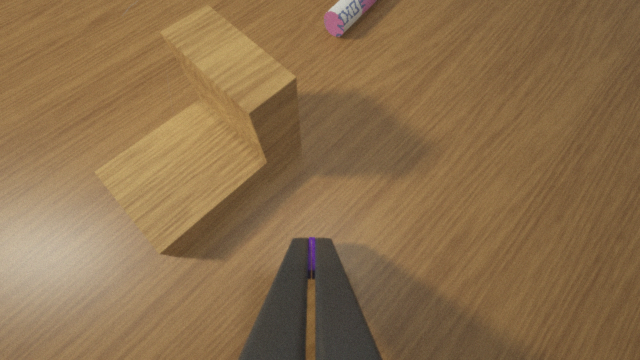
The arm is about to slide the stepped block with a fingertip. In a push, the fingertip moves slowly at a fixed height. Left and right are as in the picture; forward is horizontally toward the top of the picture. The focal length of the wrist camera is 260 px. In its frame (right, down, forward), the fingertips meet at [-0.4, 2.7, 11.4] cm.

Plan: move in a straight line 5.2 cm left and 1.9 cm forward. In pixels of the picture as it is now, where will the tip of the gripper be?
[200, 198]

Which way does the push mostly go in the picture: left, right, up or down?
left

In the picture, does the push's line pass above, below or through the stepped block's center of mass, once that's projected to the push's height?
Below it

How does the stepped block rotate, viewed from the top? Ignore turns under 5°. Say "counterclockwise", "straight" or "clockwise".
clockwise
